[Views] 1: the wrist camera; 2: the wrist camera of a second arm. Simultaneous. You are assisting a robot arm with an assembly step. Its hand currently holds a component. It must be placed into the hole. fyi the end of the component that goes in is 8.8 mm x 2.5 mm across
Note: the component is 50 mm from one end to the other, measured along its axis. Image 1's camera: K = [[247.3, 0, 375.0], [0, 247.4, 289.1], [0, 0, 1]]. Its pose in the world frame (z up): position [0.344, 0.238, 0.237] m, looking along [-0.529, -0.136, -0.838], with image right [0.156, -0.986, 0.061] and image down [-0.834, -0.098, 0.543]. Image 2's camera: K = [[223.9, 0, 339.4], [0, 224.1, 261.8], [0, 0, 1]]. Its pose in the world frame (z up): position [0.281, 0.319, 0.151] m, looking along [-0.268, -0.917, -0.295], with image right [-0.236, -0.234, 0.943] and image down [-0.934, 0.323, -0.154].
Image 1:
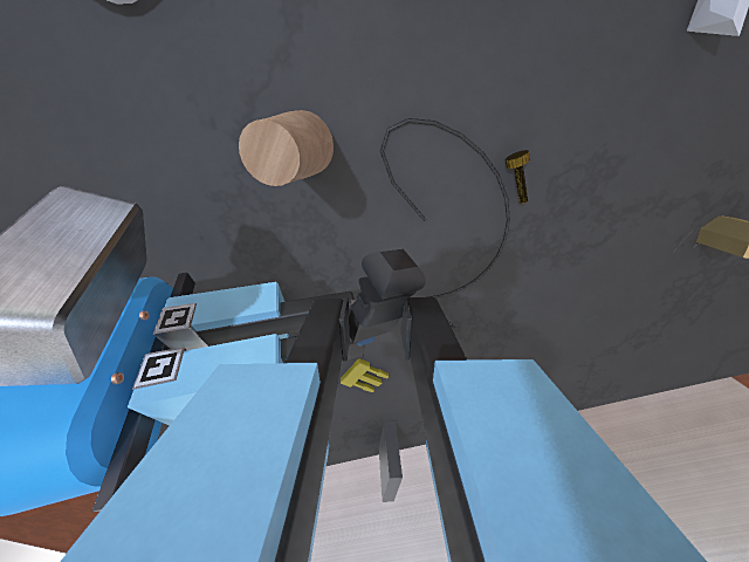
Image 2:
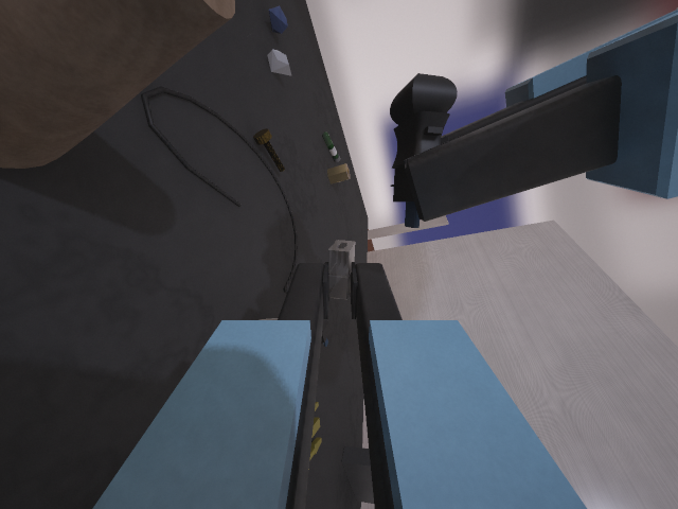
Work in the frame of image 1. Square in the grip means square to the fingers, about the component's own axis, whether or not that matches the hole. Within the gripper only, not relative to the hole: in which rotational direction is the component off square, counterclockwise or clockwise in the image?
Counterclockwise
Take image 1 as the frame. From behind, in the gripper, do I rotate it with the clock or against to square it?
with
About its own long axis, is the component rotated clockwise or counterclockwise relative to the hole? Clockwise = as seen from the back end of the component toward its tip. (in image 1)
Counterclockwise
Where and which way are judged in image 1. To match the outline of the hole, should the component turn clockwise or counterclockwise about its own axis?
Clockwise
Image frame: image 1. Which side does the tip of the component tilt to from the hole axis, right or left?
Left
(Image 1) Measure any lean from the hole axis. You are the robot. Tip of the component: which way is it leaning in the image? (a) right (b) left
b
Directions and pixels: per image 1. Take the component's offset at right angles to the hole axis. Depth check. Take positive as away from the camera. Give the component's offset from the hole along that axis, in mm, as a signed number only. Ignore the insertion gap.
-28
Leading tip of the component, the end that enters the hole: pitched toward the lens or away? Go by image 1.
Toward the lens
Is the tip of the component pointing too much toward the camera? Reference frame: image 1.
Yes
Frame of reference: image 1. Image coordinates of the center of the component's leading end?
(365, 341)
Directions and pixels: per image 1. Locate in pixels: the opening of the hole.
(364, 306)
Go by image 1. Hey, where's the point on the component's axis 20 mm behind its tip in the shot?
(376, 315)
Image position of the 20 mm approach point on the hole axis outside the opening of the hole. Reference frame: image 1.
(368, 283)
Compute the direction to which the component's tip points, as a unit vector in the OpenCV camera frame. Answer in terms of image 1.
[-0.25, 0.68, 0.69]
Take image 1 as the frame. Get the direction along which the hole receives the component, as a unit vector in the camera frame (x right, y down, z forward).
[-0.12, 0.66, 0.74]
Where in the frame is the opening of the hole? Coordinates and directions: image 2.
(342, 245)
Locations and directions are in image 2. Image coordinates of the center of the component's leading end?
(411, 227)
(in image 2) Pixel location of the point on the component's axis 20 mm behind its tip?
(415, 174)
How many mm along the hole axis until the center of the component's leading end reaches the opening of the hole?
10 mm
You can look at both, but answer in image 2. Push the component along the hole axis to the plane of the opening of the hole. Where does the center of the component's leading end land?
(407, 251)
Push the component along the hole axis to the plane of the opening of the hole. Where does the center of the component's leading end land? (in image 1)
(363, 352)
